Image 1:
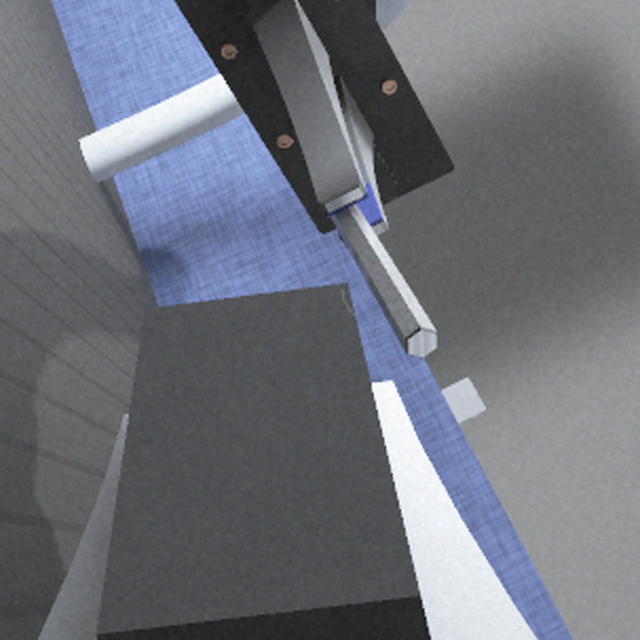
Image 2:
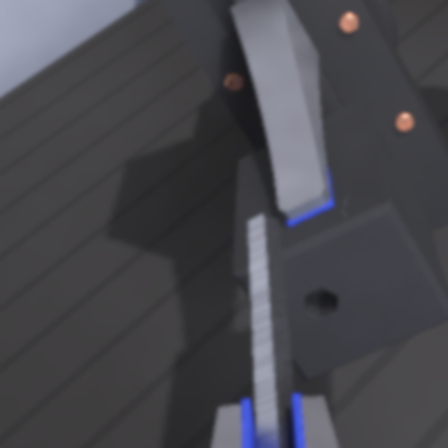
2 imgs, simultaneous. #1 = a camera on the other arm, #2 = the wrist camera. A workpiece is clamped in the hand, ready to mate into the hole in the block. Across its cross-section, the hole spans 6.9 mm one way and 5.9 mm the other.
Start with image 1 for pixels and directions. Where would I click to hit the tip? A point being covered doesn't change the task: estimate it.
(422, 344)
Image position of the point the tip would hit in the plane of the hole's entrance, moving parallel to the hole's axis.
(434, 379)
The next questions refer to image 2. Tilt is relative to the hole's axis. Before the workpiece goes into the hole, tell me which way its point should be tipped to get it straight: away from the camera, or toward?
Away
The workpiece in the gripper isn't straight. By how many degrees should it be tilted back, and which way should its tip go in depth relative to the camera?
9°, tip away from the camera
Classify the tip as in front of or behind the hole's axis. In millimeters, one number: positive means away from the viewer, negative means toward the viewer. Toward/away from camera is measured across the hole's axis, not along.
-22.2
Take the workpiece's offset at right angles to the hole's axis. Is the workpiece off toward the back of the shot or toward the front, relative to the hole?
Toward the front
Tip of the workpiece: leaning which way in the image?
Left
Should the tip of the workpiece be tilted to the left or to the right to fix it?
The tip should be tilted to the right.
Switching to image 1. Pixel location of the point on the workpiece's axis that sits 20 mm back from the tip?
(380, 273)
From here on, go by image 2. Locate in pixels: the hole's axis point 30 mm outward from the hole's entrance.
(334, 430)
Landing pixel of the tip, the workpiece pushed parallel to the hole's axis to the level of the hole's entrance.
(263, 202)
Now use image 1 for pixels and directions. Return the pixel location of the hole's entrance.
(272, 405)
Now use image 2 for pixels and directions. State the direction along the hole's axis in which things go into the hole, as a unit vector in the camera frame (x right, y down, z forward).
[0.04, -0.33, 0.94]
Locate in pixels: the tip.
(263, 226)
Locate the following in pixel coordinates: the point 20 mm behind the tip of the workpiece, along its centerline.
(269, 317)
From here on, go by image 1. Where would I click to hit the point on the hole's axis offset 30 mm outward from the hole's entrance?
(263, 280)
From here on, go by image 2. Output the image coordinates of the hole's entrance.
(321, 304)
